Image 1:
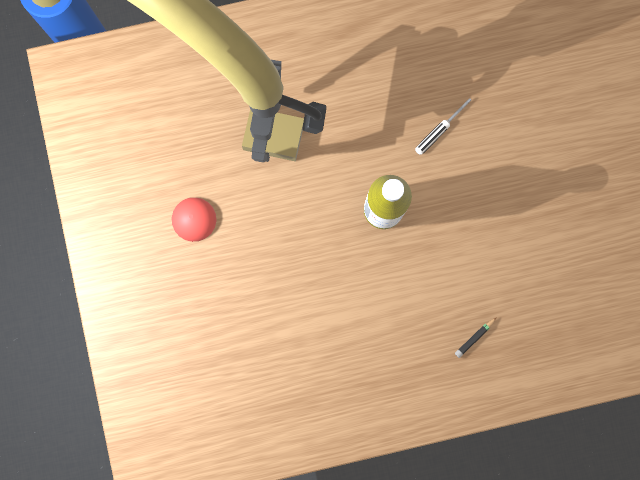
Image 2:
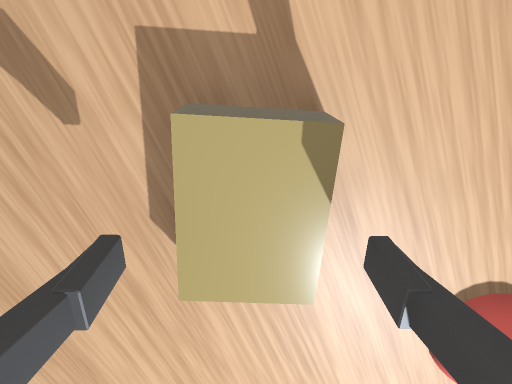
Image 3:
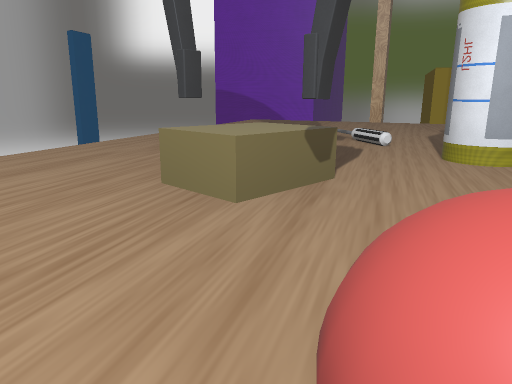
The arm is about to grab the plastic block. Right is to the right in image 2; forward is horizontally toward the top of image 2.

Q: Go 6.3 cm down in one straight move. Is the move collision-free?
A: No
